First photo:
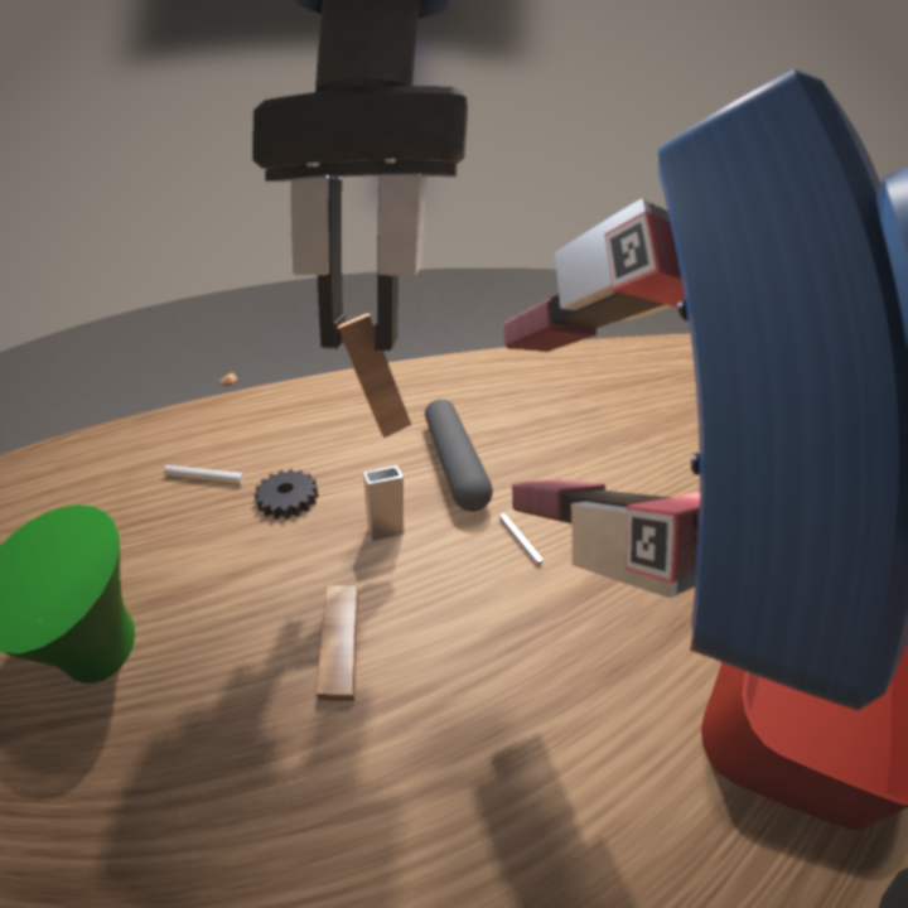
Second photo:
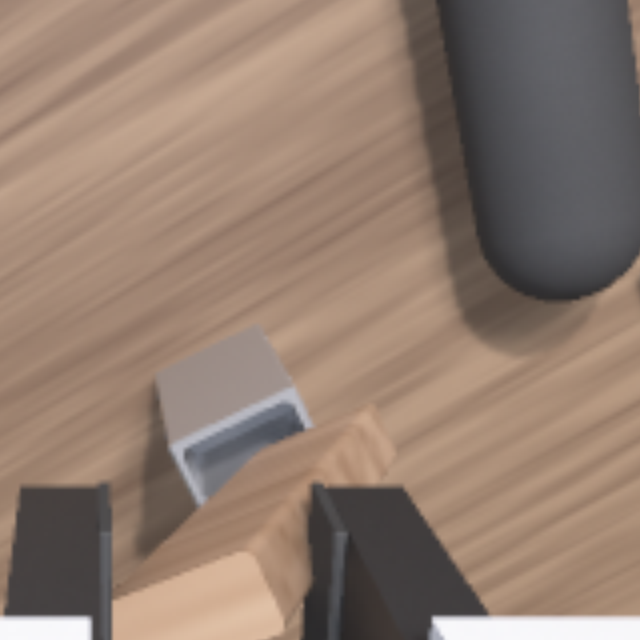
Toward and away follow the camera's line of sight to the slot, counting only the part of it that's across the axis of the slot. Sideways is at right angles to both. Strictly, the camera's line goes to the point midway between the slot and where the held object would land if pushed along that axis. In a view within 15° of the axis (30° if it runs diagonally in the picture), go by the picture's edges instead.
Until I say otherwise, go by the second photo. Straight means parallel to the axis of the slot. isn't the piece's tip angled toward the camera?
no
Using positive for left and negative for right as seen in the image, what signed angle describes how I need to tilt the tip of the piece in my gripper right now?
17.3°
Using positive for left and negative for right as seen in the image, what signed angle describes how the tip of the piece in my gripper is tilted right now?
-17.3°
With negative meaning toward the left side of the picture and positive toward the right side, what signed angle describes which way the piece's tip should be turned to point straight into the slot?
-17.3°
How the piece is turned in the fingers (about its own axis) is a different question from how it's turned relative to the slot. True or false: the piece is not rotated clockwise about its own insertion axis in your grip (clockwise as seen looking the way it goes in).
True
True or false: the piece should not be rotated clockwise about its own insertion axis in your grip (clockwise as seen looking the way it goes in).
False
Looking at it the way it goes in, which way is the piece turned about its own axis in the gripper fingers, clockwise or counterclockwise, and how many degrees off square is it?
27.6° counterclockwise
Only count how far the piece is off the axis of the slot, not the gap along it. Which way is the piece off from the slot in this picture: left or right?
right
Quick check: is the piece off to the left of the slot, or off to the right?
It's off to the right.
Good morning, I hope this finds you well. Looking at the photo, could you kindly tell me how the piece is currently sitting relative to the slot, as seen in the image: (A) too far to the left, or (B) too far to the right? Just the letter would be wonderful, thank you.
B
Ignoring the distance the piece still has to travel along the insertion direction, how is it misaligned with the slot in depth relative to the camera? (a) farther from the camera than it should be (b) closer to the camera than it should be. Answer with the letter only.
b
